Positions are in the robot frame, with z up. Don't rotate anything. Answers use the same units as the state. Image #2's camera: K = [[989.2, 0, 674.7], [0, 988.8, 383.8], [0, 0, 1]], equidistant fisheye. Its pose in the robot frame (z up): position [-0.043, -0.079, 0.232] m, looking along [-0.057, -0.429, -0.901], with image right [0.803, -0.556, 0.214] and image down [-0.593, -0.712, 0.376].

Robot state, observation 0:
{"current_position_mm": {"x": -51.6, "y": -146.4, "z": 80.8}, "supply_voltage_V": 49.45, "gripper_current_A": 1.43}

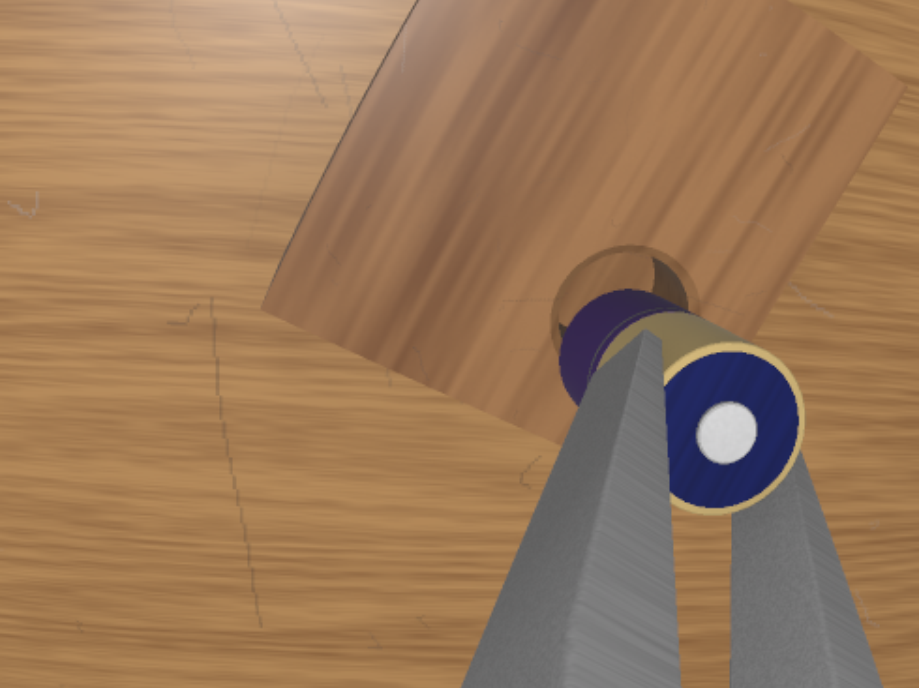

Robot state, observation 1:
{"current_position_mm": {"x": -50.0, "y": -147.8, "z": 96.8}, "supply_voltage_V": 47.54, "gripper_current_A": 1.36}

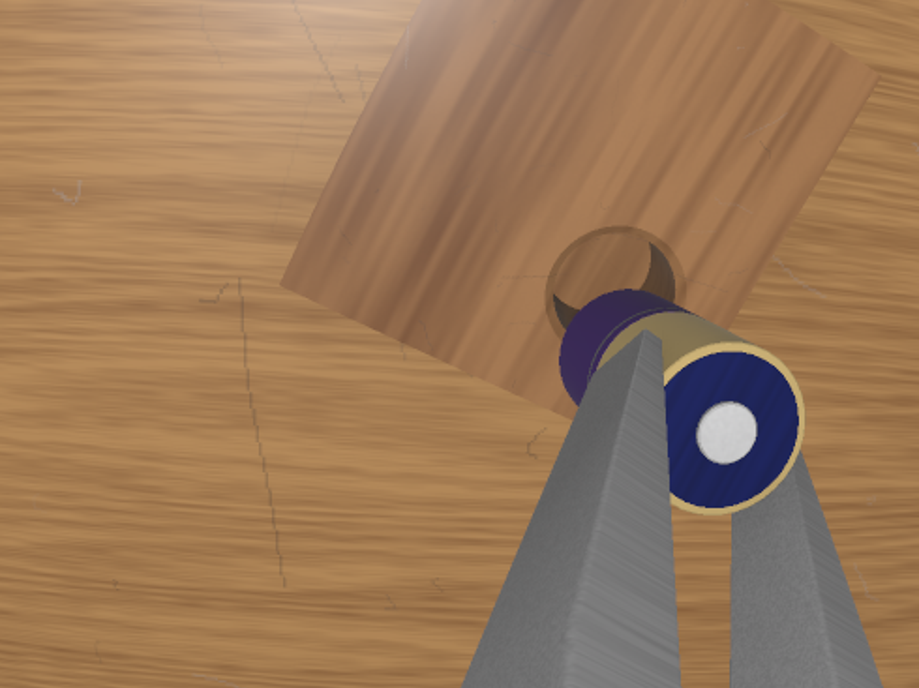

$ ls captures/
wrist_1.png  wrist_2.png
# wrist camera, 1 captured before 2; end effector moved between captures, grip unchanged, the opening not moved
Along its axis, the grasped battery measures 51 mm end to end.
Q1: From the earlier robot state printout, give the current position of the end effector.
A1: {"x": -50.0, "y": -147.8, "z": 96.8}
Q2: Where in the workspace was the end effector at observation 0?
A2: {"x": -51.6, "y": -146.4, "z": 80.8}
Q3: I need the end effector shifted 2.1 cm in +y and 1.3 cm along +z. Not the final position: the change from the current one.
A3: {"x": 0.0, "y": 21.0, "z": 13.0}
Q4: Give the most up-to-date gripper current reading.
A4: 1.36 A
